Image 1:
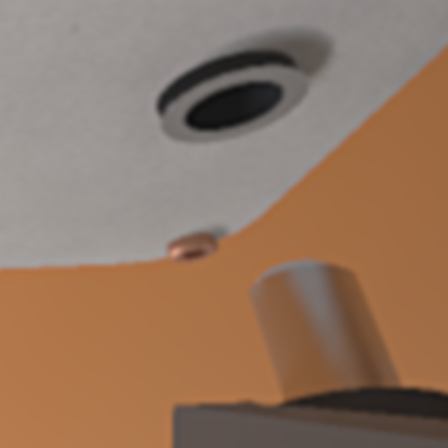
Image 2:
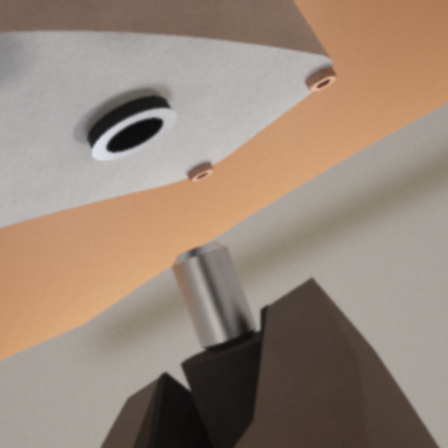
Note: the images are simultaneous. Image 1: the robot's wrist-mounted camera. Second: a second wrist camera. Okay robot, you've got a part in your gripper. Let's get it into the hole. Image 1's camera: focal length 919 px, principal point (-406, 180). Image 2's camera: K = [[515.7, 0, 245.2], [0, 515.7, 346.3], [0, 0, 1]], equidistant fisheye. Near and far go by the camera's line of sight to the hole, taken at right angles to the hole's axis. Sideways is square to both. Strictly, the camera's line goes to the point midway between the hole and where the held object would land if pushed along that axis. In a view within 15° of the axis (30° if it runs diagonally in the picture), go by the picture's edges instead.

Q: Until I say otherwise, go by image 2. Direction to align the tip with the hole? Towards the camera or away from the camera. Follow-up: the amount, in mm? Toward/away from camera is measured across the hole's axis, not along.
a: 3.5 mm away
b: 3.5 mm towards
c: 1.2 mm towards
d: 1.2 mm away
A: c
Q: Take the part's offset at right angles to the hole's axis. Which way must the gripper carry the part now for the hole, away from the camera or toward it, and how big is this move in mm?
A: Toward the camera, 1.2 mm.
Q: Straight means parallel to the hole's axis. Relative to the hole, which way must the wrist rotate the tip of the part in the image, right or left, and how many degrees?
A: Left, 7 degrees
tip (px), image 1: (297, 275)
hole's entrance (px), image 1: (232, 106)
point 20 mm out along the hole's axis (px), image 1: (317, 285)
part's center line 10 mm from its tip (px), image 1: (335, 377)
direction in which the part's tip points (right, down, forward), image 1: [0.11, -0.82, 0.57]
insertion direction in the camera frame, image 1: [-0.01, -0.85, 0.53]
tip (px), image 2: (196, 248)
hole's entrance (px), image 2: (134, 135)
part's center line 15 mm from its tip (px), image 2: (234, 351)
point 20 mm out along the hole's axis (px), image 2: (198, 259)
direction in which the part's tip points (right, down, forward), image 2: [-0.34, -0.93, -0.12]
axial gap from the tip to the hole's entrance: 18.4 mm
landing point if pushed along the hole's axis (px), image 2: (139, 136)
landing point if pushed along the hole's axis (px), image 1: (221, 114)
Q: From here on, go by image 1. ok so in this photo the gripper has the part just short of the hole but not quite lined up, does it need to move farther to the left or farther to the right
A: farther to the right
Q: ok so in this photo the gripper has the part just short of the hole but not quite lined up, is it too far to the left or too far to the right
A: too far to the left
